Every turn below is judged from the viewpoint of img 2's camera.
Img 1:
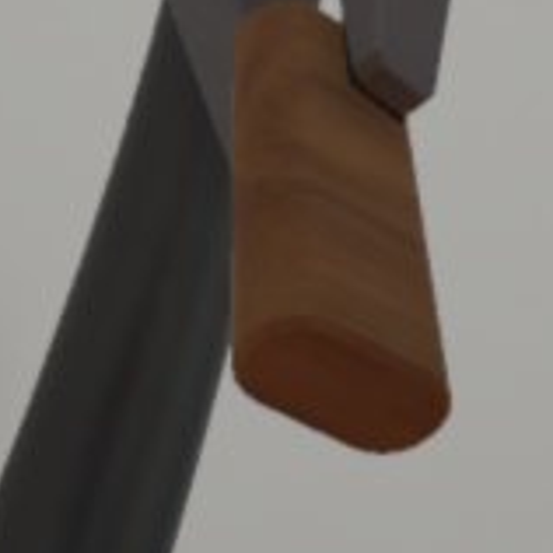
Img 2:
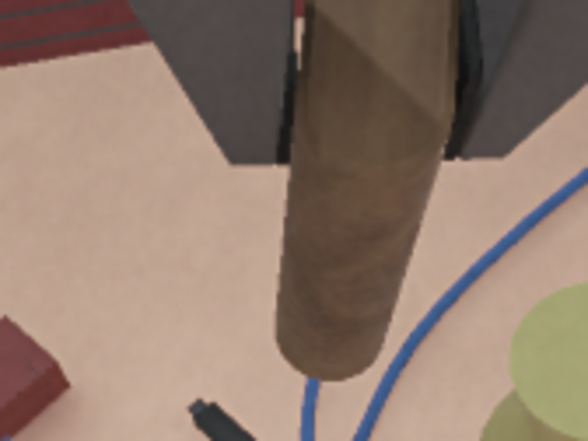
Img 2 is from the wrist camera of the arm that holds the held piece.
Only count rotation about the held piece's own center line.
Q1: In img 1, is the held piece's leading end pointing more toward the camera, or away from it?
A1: Toward

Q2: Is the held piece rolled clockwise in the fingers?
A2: Yes
